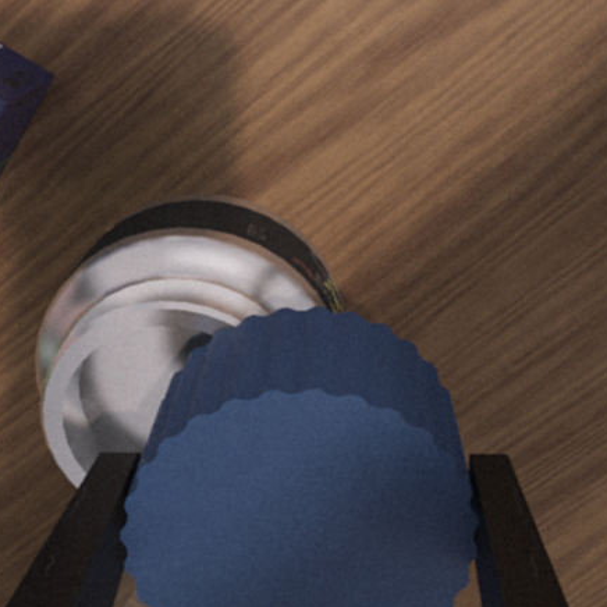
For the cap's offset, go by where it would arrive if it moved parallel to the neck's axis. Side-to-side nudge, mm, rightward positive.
-22.4 mm
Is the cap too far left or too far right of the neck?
right
